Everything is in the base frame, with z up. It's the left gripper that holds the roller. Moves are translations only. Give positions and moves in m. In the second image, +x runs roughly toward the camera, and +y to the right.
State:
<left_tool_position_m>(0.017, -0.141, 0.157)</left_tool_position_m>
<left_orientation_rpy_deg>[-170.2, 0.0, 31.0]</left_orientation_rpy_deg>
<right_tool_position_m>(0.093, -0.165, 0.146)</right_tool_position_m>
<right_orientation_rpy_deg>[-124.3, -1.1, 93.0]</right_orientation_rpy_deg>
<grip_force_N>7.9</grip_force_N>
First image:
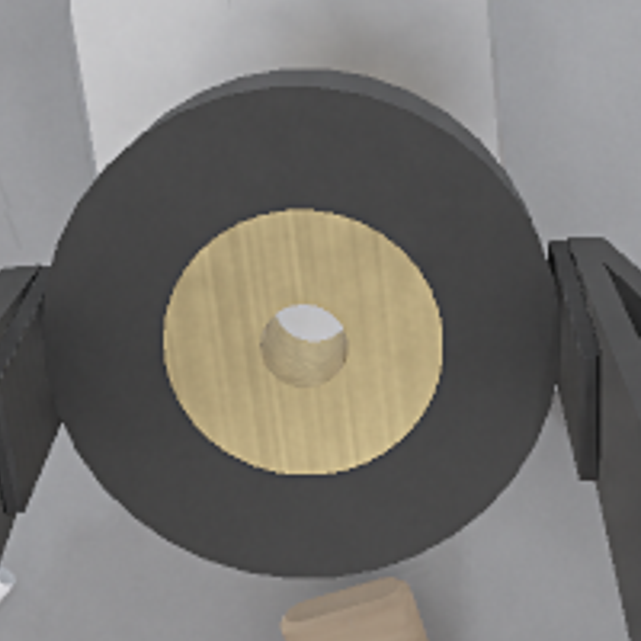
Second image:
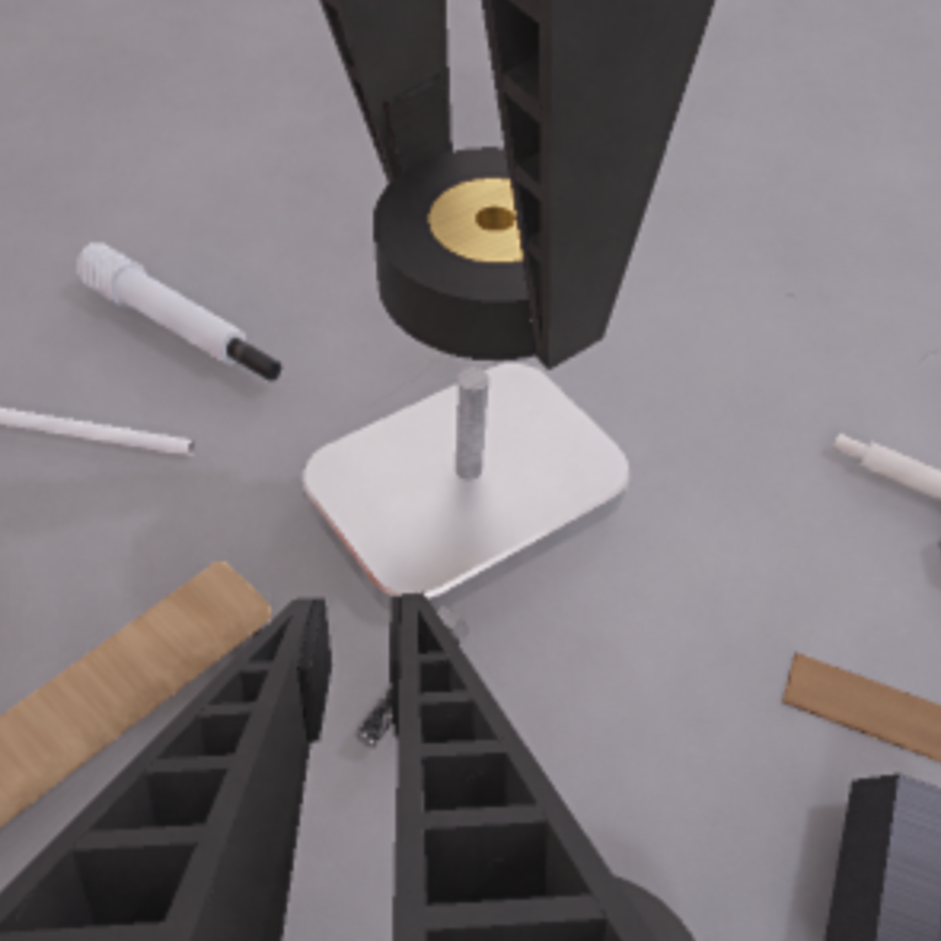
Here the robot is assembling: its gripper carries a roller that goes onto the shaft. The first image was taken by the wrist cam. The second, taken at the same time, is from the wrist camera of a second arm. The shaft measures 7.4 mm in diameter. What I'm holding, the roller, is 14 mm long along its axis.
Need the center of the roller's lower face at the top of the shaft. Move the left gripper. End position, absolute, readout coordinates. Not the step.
(0.013, -0.143, 0.129)
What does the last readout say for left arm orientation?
[-170.2, 0.0, 31.0]
